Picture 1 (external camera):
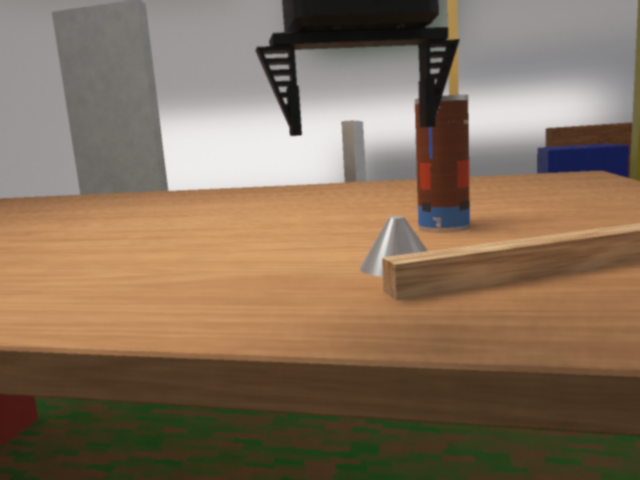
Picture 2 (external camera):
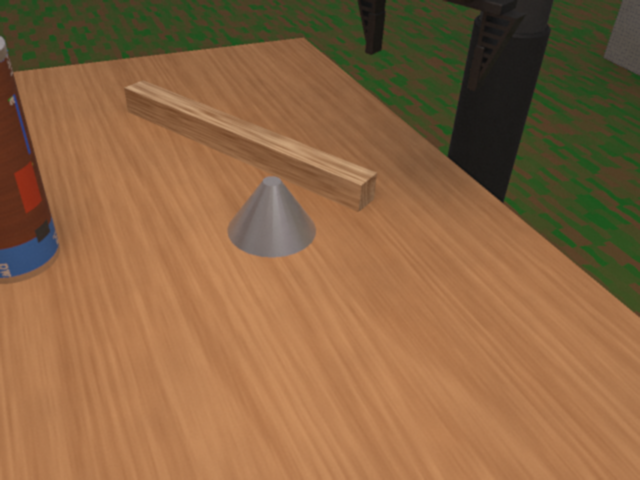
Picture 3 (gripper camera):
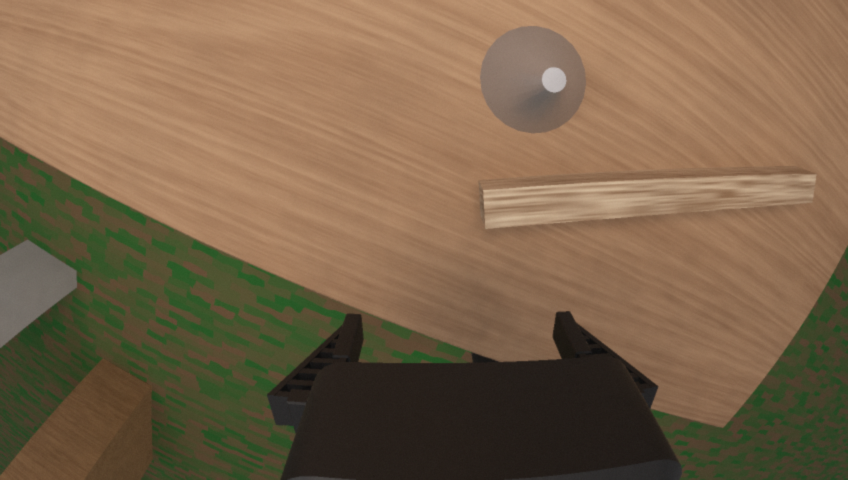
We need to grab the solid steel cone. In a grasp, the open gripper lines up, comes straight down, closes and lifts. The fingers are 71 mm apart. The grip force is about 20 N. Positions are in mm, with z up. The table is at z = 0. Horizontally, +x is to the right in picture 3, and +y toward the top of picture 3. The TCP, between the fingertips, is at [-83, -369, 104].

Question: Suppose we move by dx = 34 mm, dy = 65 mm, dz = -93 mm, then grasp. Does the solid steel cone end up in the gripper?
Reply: No.

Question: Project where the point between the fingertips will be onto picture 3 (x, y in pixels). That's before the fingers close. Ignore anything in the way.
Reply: [516, 122]

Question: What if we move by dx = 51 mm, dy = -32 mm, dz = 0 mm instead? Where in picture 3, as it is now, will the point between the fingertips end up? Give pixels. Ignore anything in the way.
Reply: [575, 388]

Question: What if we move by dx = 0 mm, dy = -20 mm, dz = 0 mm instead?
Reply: [457, 370]

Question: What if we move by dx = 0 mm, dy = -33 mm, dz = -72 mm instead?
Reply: [449, 306]

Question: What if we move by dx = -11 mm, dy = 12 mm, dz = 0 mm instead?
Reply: [429, 299]
